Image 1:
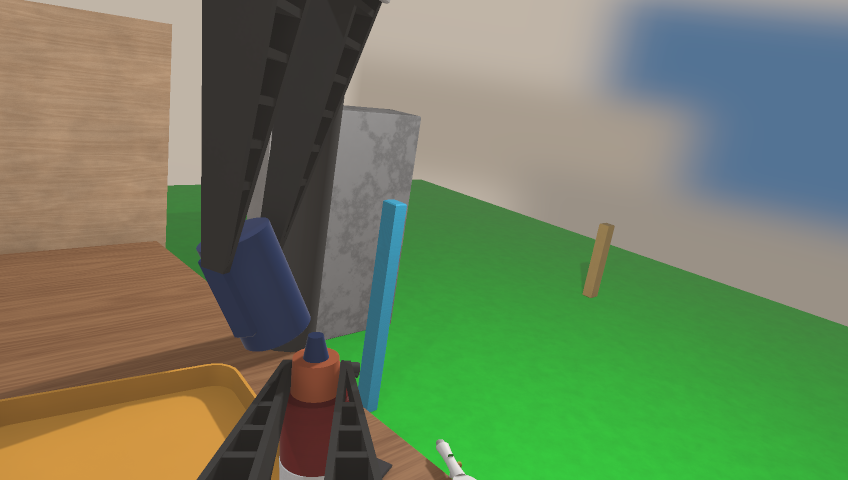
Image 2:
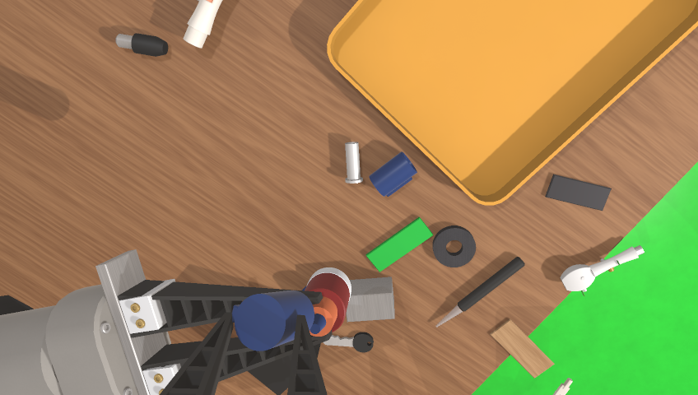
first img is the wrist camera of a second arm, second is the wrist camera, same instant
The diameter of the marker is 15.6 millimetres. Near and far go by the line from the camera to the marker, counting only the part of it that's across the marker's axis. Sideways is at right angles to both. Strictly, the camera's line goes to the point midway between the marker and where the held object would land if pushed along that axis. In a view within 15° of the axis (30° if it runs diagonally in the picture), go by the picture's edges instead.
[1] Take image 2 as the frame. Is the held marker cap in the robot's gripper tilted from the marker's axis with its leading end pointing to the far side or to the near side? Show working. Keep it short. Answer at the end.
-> Leading end at (292, 314)
30 mm back along its center line: (261, 321)
If it were straight, that would be at (274, 348)
The difference has a component of 16.1 px to the near side
At about 2.55 px/mm, that's 16.1 / 2.55 = 6.3 mm
Its back end leans asin(6.3 / 30) = 12° that way, so its leading end points to the far side
Answer: Far side
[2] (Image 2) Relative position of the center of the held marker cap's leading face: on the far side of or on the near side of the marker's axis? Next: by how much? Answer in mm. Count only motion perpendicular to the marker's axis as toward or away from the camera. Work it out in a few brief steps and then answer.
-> Image 2: leading end at (292, 314), marker at (314, 329)
Image 1: leading end at (277, 330), marker at (315, 335)
Let g be the gap along the axis, d the offset away from image 2's camera, and s the offset to the right in image 2
s ≈ -11.3 mm
In image 2 it looks -2.3 mm out along the axis: 0.45 g + 0.89 d + 0.05 s = -2.3
In image 1 it looks 1.5 mm out along the axis: 0.91 g - 0.29 d + 0.31 s = 1.5
Solving: g = 4.2 mm, d = -4.1 mm
Answer: 4.1 mm to the near side
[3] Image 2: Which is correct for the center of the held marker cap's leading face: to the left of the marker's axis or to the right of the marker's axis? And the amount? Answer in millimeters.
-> 11.3 mm left
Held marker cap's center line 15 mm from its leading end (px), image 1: (256, 286)
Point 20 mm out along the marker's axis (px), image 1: (315, 271)
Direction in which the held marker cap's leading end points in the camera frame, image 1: [0.29, 0.88, 0.37]
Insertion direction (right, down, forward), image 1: [-0.05, 0.96, 0.27]
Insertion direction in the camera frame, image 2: [0.09, -0.17, 0.98]
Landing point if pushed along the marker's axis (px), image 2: (294, 310)
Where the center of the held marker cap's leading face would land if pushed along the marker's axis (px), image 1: (277, 344)
